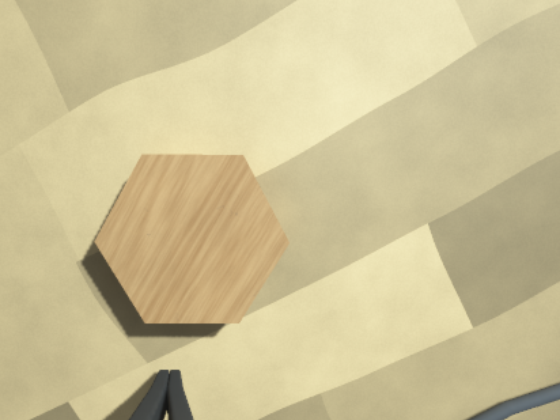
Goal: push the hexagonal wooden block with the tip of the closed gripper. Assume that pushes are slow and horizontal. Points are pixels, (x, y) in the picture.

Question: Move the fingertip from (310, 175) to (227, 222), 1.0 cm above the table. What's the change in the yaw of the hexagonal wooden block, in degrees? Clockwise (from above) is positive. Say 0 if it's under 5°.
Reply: 0
